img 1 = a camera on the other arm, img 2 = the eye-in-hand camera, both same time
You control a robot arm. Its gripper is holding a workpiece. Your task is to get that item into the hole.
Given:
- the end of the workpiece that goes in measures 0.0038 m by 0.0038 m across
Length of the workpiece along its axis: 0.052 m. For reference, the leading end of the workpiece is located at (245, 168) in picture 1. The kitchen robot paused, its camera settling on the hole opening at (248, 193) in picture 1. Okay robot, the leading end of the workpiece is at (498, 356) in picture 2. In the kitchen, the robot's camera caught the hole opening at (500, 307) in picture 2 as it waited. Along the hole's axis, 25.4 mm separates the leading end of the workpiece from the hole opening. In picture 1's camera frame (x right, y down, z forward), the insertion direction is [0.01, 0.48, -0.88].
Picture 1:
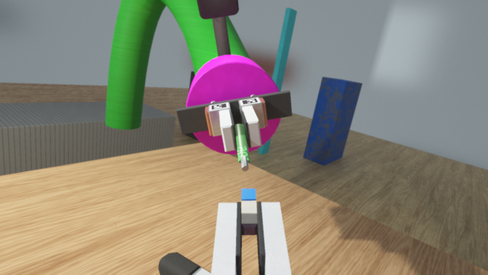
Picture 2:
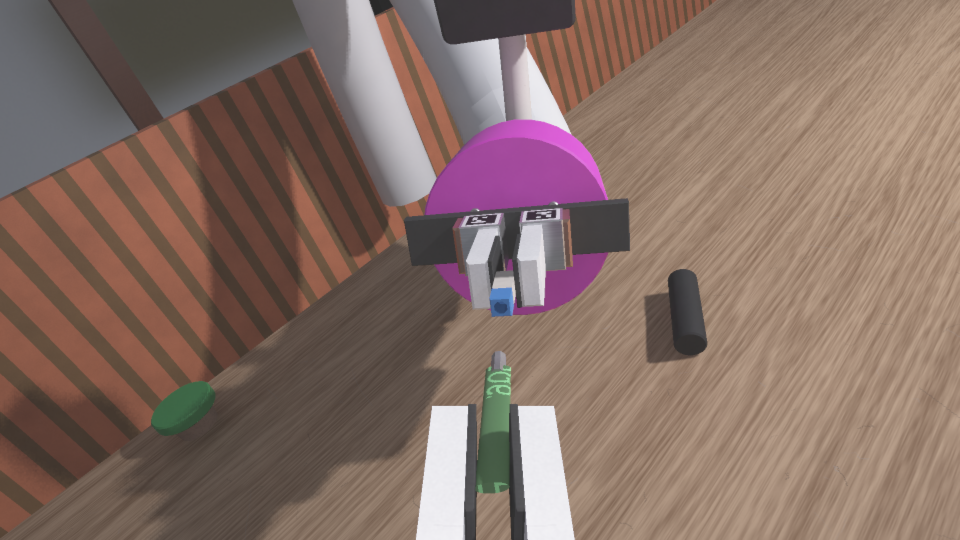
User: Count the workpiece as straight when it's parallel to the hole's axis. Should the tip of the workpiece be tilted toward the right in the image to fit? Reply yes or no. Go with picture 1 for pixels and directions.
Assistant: no
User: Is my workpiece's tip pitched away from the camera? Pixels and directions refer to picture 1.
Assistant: Yes.
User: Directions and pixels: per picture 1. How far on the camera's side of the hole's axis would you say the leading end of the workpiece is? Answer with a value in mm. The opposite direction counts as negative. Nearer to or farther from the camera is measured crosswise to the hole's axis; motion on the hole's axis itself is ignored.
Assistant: -3
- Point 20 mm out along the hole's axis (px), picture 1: (247, 169)
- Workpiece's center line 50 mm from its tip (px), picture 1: (239, 126)
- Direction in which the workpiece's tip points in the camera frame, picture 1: [0.08, 0.51, -0.86]
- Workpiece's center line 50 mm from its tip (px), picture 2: (492, 480)
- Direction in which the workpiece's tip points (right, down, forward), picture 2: [0.05, -0.34, 0.94]
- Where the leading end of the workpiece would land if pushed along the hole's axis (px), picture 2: (506, 316)
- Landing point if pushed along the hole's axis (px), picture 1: (245, 198)
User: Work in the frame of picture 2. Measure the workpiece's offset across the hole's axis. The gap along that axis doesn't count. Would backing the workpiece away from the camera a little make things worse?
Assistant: Yes
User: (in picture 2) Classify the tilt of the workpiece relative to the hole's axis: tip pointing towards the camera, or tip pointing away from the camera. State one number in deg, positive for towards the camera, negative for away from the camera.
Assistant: -3
